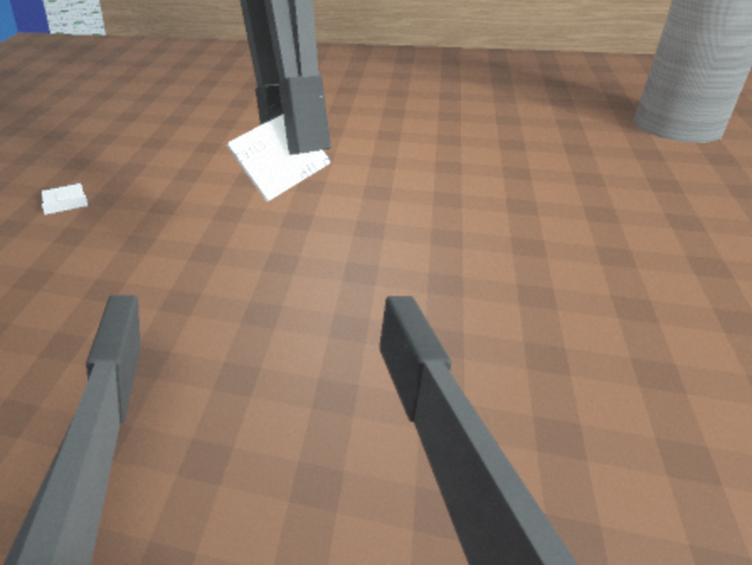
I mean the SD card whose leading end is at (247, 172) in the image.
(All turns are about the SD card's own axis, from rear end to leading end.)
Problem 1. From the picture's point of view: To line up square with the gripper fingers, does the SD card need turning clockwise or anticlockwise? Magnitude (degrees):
24.1° clockwise
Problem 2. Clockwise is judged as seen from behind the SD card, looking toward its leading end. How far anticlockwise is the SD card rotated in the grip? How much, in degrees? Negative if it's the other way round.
-24.1
